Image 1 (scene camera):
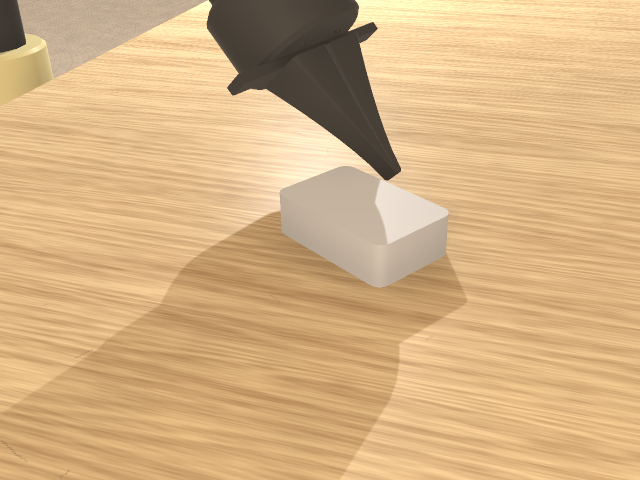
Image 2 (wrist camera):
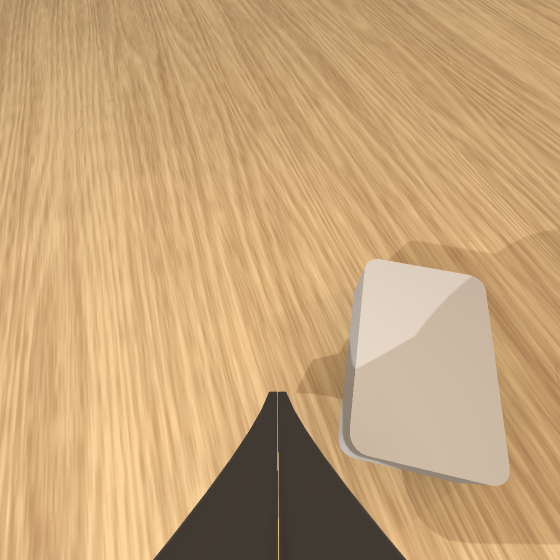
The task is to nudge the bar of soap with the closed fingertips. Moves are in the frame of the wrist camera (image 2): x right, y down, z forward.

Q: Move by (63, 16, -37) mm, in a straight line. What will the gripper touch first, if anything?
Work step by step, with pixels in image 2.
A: Path of the gripper's tip: (277, 400) to (507, 509)
Height above the table: 12 mm to 36 mm
After 24 mm, a finger hits the bar of soap at (350, 436).
Answer: The bar of soap

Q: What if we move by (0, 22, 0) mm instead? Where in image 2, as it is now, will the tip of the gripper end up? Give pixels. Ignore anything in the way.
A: (277, 457)

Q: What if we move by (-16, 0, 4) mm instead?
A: (237, 397)

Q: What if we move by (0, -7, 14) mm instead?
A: (277, 373)
